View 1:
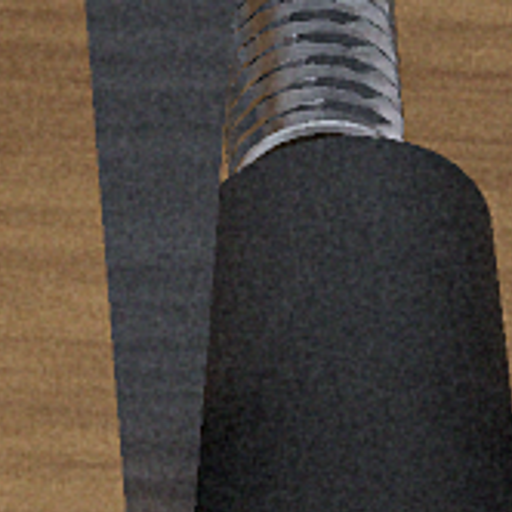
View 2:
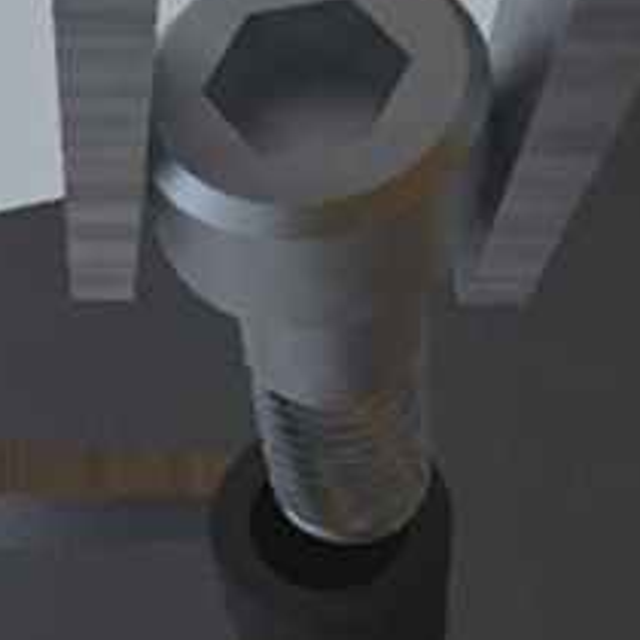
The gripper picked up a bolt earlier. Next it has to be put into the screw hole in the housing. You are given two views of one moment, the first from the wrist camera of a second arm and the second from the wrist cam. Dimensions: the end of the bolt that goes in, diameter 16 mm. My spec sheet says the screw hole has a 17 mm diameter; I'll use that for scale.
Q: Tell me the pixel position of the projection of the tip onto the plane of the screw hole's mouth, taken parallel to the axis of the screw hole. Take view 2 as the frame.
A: [352, 511]

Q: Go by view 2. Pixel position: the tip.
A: [350, 475]

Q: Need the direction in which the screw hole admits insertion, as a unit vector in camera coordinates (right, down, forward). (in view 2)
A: [0.20, 0.40, 0.90]

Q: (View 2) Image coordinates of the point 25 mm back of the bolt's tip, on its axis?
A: [336, 347]

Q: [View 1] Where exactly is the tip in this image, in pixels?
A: [318, 195]

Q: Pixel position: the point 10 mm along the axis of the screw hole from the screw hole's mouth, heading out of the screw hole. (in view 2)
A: [324, 476]

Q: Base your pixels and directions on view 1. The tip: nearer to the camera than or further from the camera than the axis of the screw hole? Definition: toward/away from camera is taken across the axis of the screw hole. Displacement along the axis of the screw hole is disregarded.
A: Further

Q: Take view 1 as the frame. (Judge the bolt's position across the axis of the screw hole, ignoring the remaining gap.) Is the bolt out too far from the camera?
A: Yes

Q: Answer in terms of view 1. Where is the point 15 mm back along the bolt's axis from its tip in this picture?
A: [310, 63]

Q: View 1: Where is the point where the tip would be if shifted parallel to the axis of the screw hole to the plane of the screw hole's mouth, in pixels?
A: [323, 272]

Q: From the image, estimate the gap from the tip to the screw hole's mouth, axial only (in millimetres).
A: 8.4

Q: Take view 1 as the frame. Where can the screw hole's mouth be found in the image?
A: [334, 250]

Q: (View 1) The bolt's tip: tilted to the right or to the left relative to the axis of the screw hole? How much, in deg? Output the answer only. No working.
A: 0 deg

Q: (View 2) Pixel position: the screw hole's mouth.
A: [328, 518]

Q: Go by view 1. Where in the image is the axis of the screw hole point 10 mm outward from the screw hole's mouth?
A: [328, 158]

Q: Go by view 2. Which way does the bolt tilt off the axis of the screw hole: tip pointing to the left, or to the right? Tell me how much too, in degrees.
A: 1 deg right
